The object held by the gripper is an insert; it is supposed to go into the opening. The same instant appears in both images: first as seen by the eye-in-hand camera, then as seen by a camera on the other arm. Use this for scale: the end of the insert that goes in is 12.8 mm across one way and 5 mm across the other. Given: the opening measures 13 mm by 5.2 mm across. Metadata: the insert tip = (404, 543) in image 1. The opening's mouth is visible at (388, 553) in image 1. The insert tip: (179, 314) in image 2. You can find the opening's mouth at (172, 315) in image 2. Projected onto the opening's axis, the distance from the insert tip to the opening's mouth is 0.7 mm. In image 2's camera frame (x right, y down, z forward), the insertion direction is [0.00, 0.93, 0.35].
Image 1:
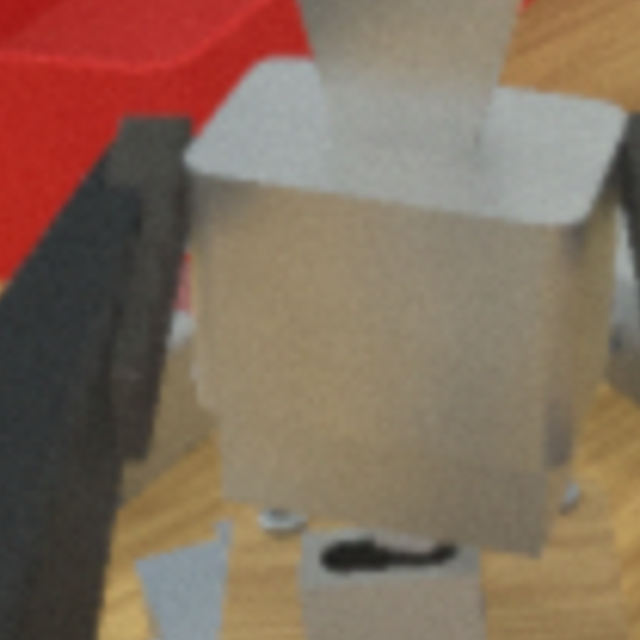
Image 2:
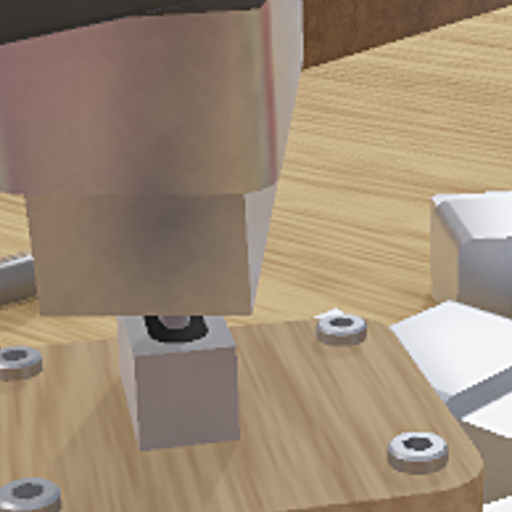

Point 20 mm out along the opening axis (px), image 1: (365, 367)
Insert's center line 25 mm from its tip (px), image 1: (407, 312)
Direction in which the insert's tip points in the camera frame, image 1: [-0.01, 0.87, 0.50]
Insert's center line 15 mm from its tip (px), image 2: (165, 155)
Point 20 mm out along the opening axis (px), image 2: (160, 93)
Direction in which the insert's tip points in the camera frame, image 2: [0.02, 0.89, 0.46]
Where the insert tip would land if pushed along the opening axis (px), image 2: (179, 321)
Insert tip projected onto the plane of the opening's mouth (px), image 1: (405, 549)
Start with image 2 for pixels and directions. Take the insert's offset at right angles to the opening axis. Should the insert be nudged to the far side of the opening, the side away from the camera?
Yes
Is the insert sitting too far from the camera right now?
No
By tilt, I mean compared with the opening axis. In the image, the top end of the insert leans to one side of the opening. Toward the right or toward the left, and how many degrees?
Toward the left, 2°
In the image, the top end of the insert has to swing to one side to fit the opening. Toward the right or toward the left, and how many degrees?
Toward the right, 2°
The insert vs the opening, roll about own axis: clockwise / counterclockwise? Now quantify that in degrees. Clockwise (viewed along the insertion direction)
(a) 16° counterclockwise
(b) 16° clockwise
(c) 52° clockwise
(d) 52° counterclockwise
b
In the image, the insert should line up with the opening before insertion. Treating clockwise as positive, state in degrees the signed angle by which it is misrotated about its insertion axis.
+16°
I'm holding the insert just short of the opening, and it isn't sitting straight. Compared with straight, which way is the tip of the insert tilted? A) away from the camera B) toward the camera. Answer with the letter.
A
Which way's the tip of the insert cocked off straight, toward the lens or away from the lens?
Away
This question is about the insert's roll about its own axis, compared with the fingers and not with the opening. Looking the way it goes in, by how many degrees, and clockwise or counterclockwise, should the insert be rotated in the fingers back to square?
It should be rotated 16° counterclockwise back to square.
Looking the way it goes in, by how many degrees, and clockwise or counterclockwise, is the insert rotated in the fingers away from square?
It's rotated 16° clockwise away from square.
